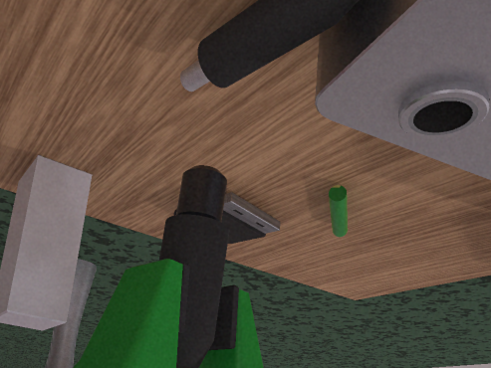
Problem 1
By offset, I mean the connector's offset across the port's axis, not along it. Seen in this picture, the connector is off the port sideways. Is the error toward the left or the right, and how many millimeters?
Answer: Toward the left, 51 mm
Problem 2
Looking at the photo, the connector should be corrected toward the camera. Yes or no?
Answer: Yes
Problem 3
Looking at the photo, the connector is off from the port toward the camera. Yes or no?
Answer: No
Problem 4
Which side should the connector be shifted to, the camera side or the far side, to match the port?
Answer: The camera side, 10 mm.
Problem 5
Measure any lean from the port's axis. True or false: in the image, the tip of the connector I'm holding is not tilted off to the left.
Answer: True
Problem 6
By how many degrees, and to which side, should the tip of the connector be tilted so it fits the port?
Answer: 2° to the left
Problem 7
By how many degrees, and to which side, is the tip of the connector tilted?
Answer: 2° to the right
